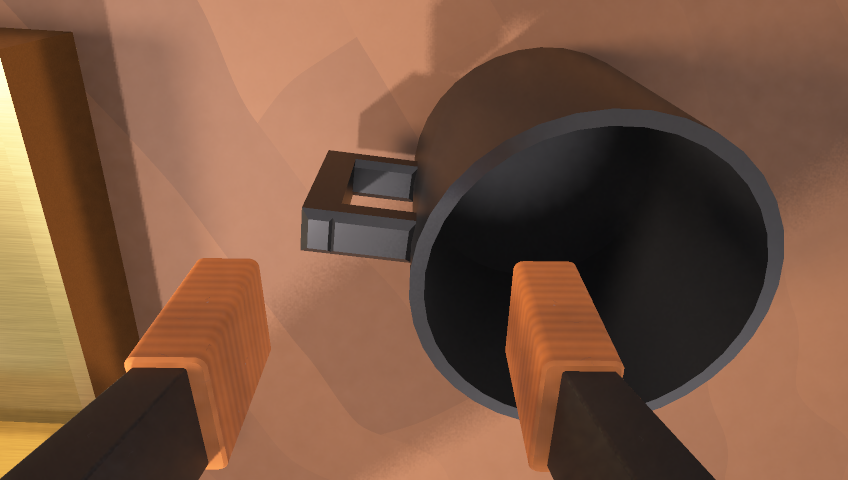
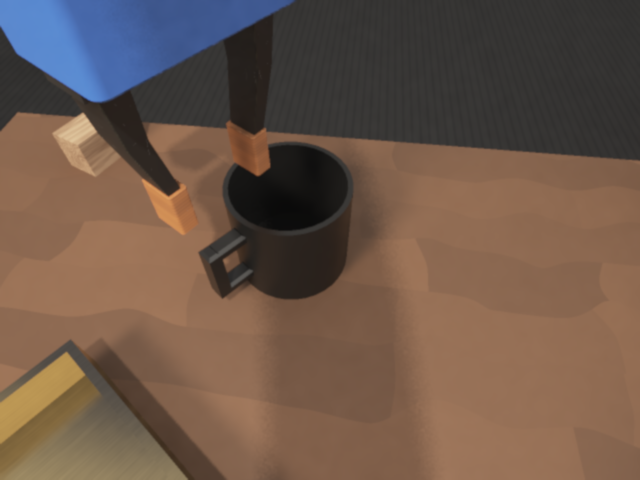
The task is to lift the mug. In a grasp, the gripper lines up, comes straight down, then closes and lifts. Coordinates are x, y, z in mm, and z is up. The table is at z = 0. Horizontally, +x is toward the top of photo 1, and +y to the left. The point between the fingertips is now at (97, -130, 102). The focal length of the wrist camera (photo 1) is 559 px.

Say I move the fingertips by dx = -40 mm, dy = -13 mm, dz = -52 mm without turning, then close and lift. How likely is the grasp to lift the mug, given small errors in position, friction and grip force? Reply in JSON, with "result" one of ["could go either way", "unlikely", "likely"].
{"result": "could go either way"}

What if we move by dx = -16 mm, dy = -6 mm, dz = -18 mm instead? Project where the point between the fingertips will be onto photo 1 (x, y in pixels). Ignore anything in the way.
(420, 322)

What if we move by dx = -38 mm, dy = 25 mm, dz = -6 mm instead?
(284, 432)

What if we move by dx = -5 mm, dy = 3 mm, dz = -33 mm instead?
(383, 247)

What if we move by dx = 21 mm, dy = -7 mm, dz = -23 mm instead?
(423, 160)
